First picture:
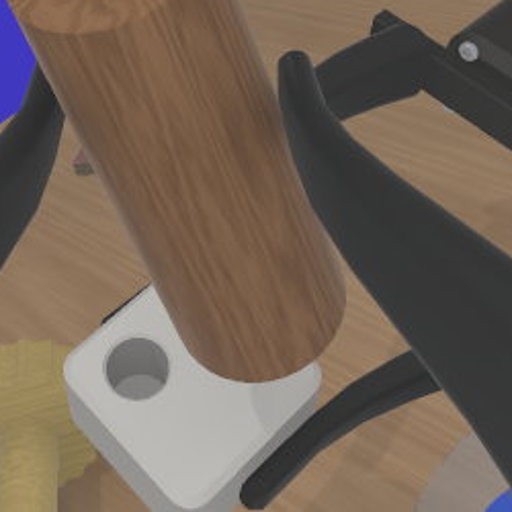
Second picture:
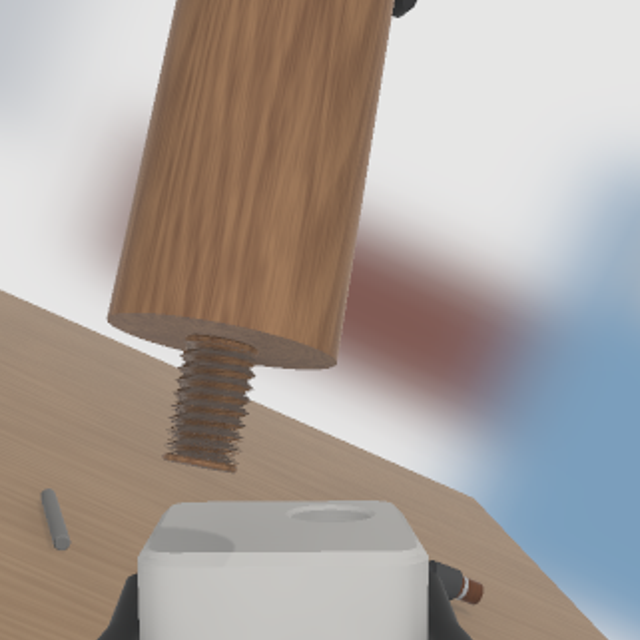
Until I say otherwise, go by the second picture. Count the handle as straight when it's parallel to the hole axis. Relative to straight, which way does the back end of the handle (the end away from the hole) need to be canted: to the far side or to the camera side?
Camera side
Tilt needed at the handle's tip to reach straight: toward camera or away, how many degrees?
Away, 11°
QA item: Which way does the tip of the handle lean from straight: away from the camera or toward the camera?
The tip leans 11° toward the camera.
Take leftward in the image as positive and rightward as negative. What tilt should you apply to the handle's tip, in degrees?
-11°
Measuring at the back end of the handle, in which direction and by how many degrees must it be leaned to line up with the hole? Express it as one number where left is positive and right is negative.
+11°
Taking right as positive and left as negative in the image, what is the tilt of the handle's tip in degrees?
-11°
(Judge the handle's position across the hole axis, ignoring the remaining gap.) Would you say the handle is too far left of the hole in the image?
Yes
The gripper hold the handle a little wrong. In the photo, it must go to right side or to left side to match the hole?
Right side
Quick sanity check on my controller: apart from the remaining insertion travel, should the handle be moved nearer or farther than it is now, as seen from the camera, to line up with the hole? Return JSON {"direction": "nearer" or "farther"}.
{"direction": "farther"}
